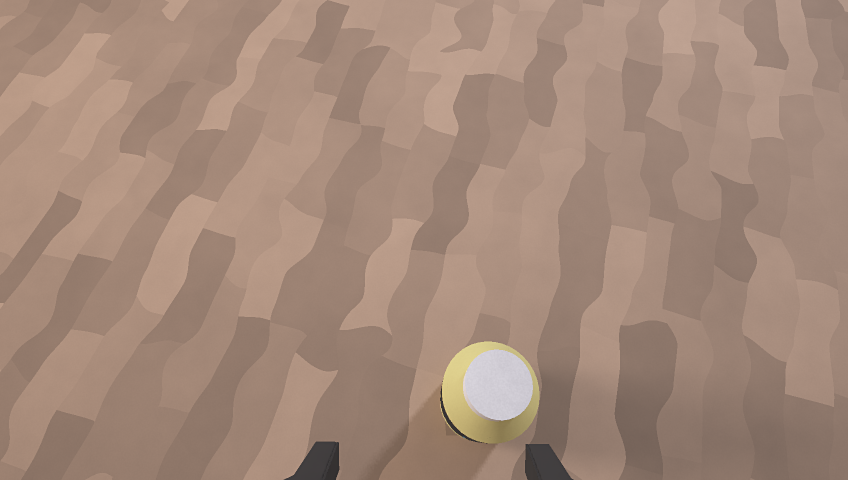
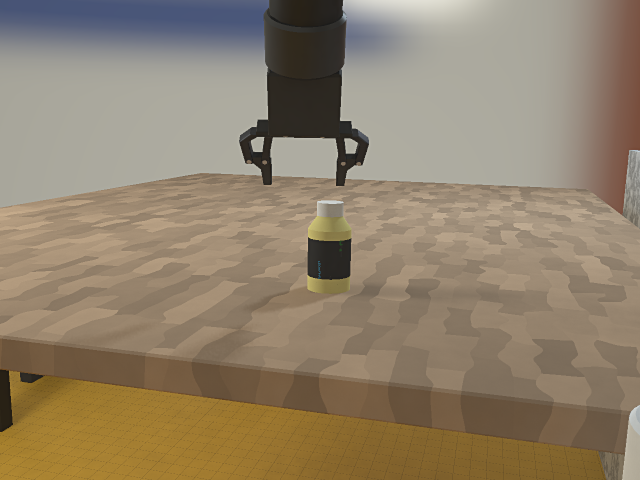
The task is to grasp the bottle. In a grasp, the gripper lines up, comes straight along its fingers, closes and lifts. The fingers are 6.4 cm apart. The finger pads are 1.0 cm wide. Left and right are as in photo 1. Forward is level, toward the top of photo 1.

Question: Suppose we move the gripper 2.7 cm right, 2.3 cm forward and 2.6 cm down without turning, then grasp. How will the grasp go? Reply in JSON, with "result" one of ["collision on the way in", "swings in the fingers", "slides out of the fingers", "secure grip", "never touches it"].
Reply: {"result": "secure grip"}
